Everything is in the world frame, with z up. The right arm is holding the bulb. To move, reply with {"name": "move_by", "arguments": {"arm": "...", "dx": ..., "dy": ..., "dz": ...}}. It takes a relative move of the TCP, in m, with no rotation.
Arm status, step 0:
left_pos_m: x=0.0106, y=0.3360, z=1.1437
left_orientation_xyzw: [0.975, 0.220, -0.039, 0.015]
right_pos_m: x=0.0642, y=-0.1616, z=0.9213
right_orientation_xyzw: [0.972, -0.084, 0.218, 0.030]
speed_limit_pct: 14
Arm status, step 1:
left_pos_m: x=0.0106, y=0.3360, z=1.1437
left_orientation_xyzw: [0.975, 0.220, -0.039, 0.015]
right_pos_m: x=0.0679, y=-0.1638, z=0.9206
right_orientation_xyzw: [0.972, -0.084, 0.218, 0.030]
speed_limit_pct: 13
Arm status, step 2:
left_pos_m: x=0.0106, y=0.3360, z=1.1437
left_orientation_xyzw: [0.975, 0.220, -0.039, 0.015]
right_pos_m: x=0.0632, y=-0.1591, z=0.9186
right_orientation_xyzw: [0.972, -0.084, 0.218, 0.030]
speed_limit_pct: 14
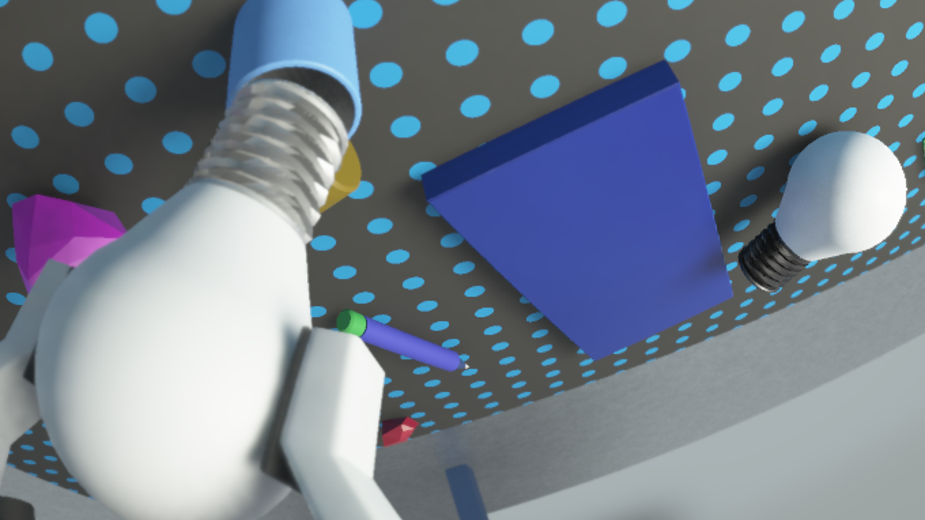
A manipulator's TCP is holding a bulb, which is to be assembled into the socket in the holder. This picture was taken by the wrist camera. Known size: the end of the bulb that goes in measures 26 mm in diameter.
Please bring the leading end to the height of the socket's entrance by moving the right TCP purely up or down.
{"name": "move_by", "arguments": {"arm": "right", "dx": 0.0000, "dy": 0.0000, "dz": -0.0063}}
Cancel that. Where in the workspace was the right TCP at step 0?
x=0.0642, y=-0.1616, z=0.9213
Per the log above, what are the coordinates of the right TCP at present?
x=0.0632, y=-0.1591, z=0.9186
